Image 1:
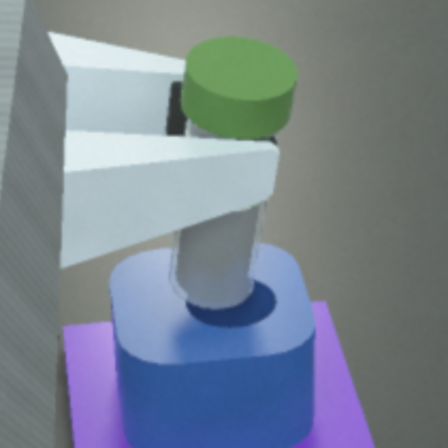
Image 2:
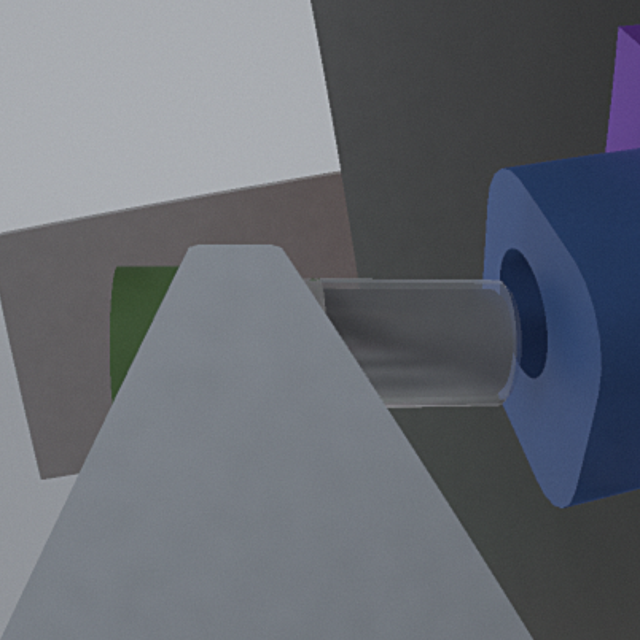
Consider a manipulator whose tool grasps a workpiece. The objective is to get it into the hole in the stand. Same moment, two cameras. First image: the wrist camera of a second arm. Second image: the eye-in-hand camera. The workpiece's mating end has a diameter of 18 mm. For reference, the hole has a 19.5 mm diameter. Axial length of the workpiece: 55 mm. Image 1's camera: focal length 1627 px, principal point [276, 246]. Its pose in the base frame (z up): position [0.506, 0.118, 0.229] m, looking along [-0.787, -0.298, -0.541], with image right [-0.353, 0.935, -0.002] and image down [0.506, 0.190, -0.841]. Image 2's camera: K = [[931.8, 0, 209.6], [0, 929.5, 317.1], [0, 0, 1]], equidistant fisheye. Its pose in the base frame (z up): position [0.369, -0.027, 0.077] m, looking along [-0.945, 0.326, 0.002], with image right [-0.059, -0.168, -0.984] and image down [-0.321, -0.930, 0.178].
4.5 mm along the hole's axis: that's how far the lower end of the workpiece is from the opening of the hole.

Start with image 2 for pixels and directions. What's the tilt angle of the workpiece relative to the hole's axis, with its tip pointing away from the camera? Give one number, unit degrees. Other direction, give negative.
1

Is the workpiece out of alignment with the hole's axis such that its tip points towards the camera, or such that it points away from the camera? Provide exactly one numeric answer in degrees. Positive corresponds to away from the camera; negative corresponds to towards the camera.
1

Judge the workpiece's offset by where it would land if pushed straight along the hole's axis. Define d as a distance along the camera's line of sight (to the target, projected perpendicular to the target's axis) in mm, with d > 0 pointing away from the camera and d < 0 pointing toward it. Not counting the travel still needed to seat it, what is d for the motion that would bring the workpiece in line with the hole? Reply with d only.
2.3

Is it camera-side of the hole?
Yes.

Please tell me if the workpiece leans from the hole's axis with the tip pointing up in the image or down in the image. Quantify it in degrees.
down, 10°

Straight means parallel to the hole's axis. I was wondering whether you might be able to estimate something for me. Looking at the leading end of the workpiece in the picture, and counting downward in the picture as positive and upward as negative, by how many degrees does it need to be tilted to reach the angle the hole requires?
-10°

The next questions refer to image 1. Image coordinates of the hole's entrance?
[231, 301]

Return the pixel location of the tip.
[210, 283]

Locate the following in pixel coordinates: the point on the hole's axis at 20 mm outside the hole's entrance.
[229, 221]

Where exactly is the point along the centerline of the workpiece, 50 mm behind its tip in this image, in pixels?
[238, 87]

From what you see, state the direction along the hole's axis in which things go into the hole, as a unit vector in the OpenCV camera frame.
[0.00, 0.84, 0.54]

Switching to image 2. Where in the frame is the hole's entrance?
[522, 313]

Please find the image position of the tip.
[503, 342]

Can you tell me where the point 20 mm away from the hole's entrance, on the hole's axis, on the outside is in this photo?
[392, 338]

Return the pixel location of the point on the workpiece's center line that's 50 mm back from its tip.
[151, 343]

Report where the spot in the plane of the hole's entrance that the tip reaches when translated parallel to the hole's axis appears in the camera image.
[532, 337]

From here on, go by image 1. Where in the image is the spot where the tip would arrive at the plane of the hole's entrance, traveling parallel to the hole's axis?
[210, 300]

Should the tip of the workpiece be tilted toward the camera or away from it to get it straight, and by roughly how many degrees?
Toward the camera, 7°

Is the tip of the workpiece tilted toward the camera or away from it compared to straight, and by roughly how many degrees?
Away from the camera, 7°
